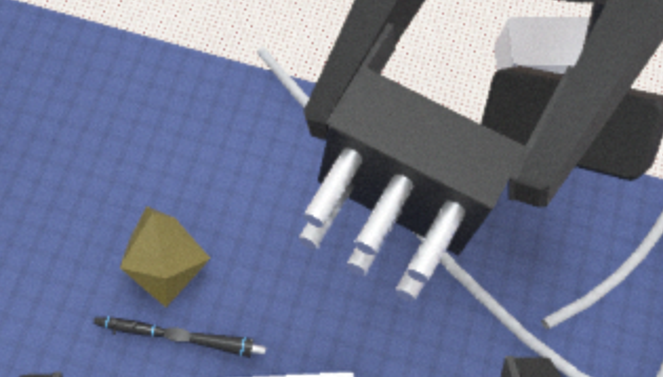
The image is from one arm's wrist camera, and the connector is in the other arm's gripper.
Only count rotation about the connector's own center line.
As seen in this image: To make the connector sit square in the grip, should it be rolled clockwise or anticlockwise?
anticlockwise
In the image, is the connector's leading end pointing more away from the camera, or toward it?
toward
